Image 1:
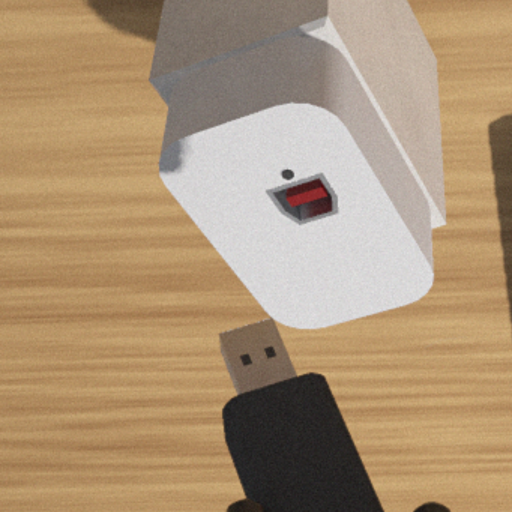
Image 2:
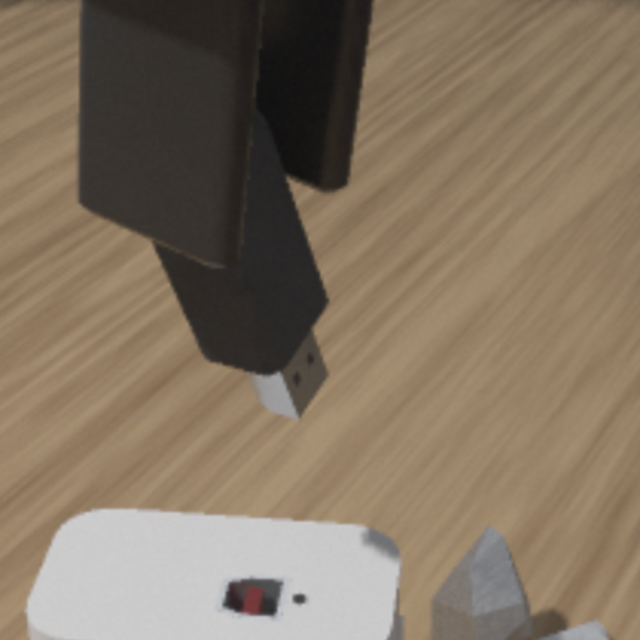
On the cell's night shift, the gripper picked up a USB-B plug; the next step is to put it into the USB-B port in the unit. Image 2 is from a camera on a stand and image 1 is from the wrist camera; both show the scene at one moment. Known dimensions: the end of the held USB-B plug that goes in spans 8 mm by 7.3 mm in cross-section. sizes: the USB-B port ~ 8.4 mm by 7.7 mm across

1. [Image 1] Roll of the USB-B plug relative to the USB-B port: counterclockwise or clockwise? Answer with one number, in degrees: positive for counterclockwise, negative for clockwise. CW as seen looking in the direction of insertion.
-25.3
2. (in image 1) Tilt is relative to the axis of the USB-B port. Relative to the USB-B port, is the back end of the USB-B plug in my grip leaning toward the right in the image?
Yes
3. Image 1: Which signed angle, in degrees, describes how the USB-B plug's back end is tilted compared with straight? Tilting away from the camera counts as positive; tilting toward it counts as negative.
+1.9°
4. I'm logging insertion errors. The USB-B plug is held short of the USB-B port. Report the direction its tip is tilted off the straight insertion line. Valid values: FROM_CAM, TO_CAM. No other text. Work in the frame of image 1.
TO_CAM
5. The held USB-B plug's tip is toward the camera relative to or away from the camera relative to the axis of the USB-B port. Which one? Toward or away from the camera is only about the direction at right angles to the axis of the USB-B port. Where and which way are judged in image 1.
toward
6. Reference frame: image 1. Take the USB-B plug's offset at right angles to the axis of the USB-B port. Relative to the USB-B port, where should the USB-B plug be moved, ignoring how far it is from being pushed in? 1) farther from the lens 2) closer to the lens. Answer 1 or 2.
1
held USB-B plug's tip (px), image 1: (246, 338)
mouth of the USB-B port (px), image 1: (306, 200)
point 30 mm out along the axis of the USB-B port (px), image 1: (298, 348)
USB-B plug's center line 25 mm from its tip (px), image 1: (305, 486)
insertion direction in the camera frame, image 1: [0.00, -0.74, 0.67]
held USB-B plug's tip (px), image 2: (291, 391)
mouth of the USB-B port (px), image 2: (252, 596)
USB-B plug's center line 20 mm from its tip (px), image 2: (248, 283)
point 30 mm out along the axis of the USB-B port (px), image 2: (246, 412)
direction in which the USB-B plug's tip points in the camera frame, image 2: [0.24, 0.54, 0.81]
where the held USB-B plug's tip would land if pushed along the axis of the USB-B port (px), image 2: (293, 574)
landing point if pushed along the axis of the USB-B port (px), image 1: (259, 190)
